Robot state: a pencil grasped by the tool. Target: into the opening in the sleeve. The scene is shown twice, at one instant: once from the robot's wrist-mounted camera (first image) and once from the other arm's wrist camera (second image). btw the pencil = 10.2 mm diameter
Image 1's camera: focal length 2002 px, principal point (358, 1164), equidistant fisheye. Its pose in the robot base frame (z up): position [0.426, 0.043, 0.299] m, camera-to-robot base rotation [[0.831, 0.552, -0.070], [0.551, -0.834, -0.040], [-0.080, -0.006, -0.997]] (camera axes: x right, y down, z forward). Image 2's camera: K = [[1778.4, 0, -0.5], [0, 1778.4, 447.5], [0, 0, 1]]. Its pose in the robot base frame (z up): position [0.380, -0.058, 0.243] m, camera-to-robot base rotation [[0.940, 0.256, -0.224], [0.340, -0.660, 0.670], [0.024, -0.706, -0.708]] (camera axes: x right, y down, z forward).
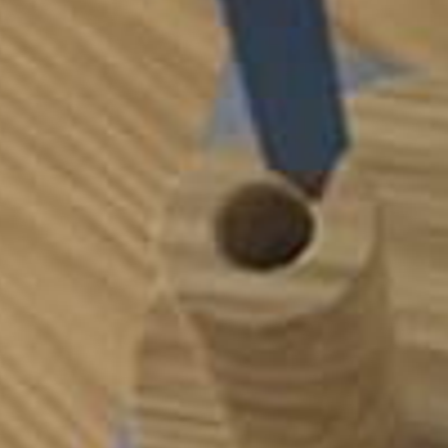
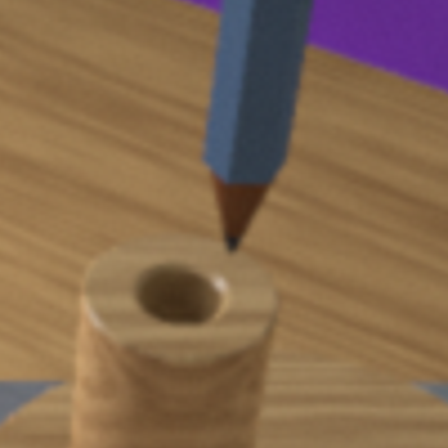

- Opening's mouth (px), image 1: (266, 226)
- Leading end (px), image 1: (315, 200)
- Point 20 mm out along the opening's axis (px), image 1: (241, 140)
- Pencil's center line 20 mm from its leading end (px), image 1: (295, 110)
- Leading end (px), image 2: (231, 251)
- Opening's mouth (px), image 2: (180, 293)
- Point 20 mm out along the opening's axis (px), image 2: (196, 165)
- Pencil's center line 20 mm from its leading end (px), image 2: (250, 118)
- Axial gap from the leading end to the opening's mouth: 6 mm
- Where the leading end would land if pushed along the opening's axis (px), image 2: (226, 286)
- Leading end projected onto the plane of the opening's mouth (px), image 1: (320, 224)
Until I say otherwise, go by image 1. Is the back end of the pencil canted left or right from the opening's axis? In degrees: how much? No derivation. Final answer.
0.0 degrees
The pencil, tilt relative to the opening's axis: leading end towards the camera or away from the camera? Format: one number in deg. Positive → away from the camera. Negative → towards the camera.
0.0
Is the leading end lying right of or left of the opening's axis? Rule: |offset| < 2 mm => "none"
Right
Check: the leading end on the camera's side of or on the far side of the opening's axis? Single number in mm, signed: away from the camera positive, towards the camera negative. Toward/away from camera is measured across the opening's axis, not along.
-1
